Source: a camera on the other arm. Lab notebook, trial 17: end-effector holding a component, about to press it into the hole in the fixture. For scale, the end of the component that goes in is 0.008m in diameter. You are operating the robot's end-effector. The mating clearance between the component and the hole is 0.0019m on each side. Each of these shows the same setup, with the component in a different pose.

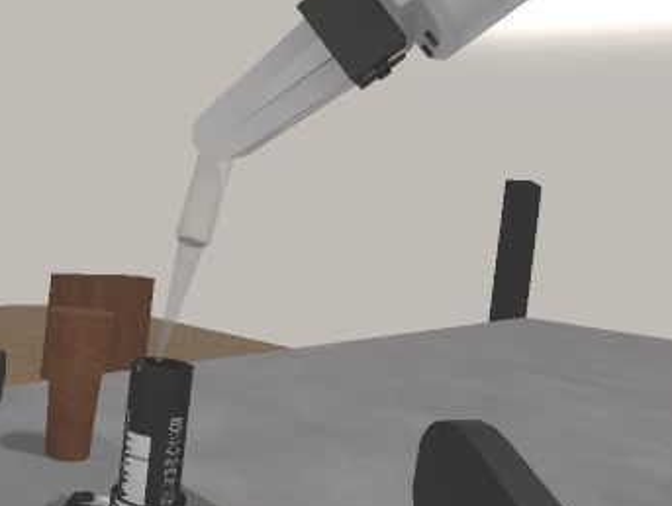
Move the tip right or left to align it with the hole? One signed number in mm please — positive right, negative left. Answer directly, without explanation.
1.5
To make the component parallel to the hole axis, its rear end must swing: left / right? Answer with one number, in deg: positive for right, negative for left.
-10
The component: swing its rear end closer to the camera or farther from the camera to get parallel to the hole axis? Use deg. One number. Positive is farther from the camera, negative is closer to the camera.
-18
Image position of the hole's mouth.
(162, 363)
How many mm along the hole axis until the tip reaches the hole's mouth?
0.4 mm

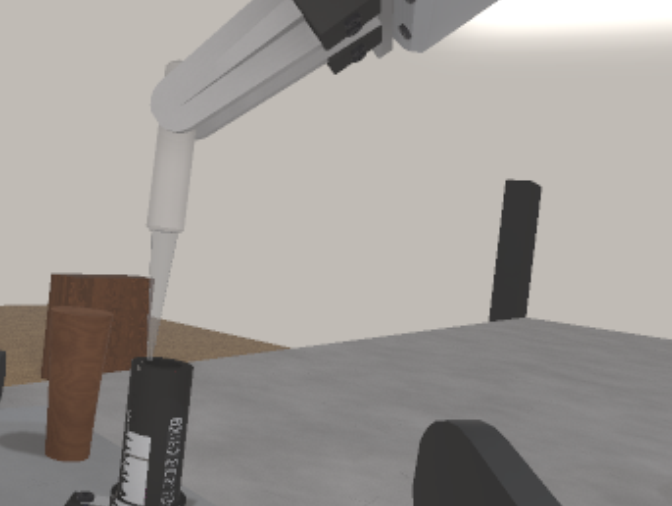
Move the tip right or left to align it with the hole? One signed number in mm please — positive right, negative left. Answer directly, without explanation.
4.0
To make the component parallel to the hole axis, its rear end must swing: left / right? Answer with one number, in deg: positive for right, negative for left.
-1
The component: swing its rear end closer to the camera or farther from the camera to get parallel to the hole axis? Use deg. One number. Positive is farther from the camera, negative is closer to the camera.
-3
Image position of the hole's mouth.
(162, 363)
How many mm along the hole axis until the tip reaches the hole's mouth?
0.6 mm

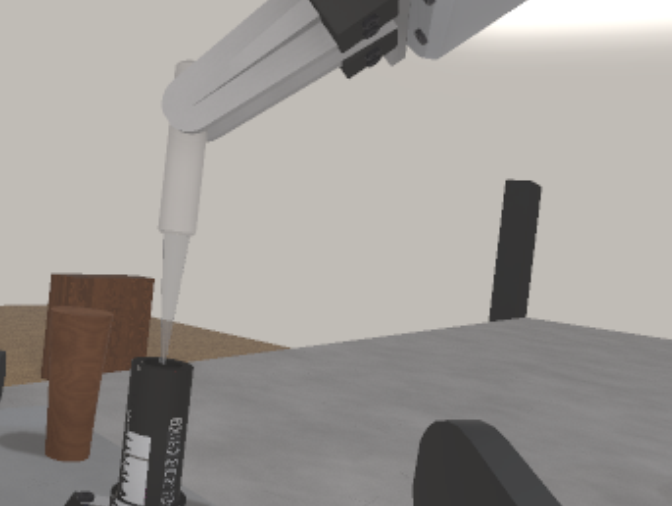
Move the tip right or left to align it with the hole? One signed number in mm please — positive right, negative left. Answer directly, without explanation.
0.0
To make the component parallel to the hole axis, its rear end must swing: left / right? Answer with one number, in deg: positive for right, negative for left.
0
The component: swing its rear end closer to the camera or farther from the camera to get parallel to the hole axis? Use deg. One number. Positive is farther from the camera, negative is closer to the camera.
0
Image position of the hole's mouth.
(162, 363)
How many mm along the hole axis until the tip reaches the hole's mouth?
0.2 mm

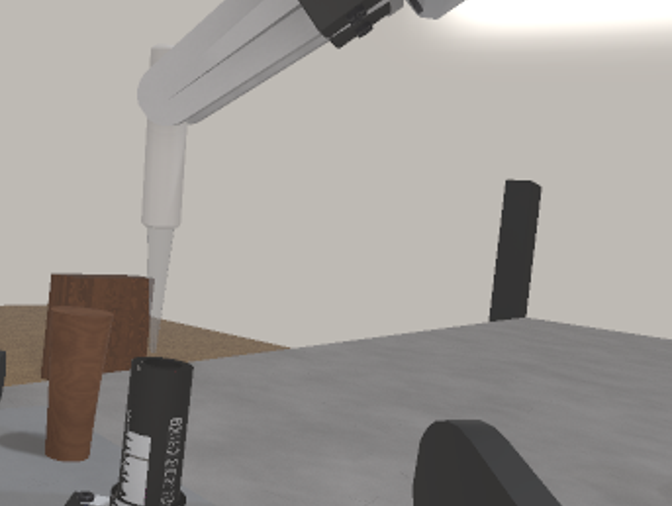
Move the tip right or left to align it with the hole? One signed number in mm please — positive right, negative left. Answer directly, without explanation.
3.2
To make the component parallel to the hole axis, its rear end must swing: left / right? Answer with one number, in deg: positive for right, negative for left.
2
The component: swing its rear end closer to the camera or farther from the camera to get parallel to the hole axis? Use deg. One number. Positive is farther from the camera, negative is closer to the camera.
10
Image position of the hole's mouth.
(162, 363)
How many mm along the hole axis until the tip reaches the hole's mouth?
2.7 mm

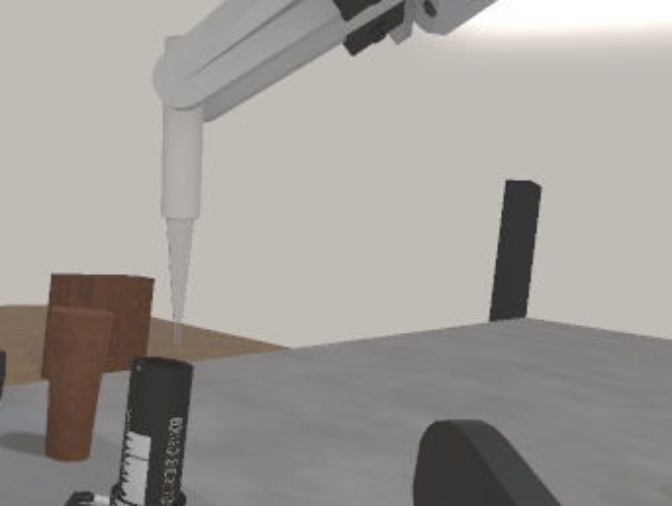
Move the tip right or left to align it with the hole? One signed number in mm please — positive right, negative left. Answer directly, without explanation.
-3.6
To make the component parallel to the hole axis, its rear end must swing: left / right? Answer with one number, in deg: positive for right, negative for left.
5
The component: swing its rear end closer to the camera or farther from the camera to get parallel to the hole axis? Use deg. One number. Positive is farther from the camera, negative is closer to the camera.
11
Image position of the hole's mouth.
(162, 363)
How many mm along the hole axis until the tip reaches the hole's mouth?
5.9 mm
